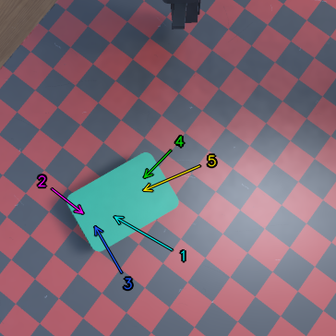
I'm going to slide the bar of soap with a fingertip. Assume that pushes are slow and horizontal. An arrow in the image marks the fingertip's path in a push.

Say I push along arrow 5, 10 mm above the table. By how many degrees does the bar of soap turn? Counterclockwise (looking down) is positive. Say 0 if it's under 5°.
0

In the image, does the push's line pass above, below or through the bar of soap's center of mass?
Through it

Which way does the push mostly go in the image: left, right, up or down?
left

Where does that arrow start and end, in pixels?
From (199, 165) to (144, 190)
